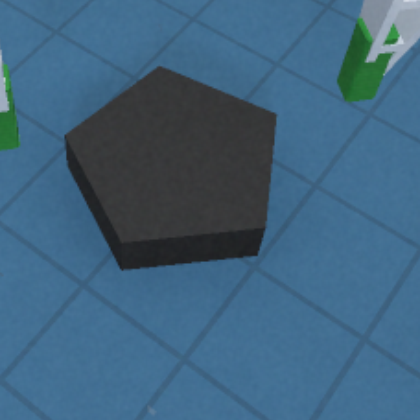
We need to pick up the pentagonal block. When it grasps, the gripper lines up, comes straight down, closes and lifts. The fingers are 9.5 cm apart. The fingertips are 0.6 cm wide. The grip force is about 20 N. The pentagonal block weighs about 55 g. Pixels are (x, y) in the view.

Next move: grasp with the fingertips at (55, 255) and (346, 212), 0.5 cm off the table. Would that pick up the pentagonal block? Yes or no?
Yes
